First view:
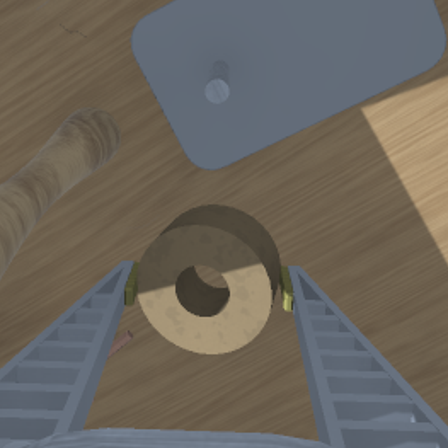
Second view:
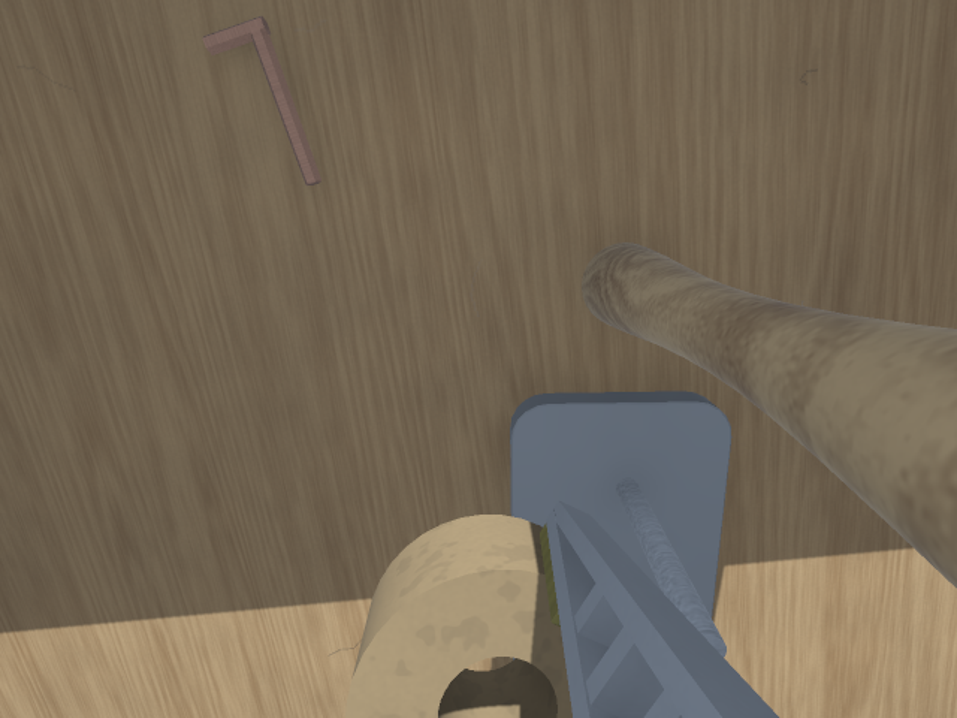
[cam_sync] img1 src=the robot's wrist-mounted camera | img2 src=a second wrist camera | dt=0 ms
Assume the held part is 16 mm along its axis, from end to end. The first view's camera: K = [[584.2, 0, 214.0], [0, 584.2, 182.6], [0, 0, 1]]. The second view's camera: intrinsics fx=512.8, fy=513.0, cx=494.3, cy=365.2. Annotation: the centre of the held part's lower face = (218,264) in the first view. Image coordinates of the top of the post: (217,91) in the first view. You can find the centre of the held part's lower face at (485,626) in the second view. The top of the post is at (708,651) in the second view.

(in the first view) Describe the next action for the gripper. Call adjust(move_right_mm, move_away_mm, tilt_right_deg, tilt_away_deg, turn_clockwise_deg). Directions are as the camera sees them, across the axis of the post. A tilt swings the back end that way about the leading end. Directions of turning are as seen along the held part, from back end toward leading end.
adjust(-3.2, -42.0, 12, 1, 0)
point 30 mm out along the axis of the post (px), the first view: (214,110)
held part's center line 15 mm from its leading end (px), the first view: (203,289)
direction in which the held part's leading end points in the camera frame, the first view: [0.24, -0.25, 0.94]
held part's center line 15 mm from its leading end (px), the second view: (497,706)
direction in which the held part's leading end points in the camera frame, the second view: [-0.11, -0.08, 0.99]
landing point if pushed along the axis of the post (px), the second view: (487,562)
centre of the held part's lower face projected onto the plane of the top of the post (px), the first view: (219,243)
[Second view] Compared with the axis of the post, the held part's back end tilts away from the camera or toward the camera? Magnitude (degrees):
toward, 8 degrees
